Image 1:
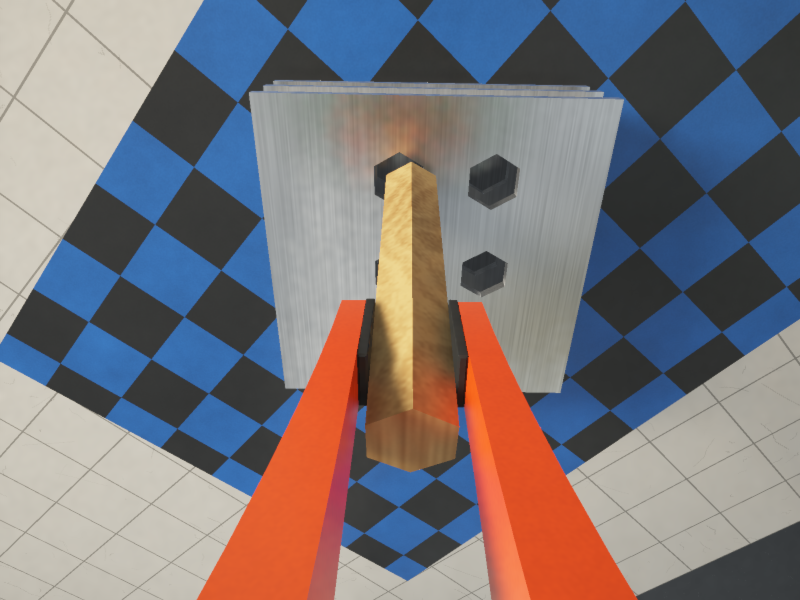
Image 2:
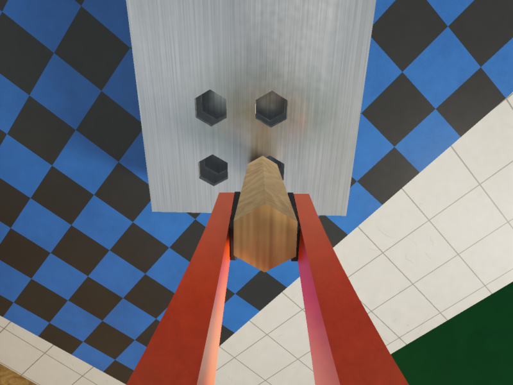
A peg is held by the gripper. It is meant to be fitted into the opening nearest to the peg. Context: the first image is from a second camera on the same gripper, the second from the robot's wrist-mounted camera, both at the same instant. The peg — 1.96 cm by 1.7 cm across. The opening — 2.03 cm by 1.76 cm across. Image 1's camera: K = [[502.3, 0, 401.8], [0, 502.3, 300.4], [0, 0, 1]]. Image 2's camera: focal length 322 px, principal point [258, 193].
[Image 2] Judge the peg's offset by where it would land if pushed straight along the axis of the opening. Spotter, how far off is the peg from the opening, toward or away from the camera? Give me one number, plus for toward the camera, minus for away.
+1 mm

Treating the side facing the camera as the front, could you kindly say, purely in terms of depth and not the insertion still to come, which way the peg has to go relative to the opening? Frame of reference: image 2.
Toward the back

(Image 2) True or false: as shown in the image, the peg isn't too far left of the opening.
False

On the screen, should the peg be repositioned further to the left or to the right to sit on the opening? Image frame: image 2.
It should be repositioned further to the right.

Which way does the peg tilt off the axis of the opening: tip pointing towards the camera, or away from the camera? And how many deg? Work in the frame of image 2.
Away, 9.5°

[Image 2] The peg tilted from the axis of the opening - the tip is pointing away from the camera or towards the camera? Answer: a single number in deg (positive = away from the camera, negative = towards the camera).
9.5

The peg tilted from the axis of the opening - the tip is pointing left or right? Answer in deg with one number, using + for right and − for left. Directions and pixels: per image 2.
-0.7

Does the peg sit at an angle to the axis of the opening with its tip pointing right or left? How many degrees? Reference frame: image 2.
Left, 0.7°
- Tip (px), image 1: [410, 188]
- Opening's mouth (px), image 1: [398, 180]
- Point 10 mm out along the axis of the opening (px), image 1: [398, 189]
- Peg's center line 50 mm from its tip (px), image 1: [411, 272]
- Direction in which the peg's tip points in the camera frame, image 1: [0.01, -0.63, 0.78]
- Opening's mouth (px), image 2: [269, 171]
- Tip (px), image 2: [262, 172]
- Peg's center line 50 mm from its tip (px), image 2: [263, 192]
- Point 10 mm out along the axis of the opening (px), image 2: [269, 177]
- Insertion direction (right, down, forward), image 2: [0.01, -0.39, 0.92]
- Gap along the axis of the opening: 5 mm
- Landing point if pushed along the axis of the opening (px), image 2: [262, 169]
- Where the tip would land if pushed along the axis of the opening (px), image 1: [410, 184]

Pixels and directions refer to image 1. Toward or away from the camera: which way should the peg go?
Toward the camera

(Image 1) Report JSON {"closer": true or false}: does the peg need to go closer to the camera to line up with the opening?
{"closer": true}
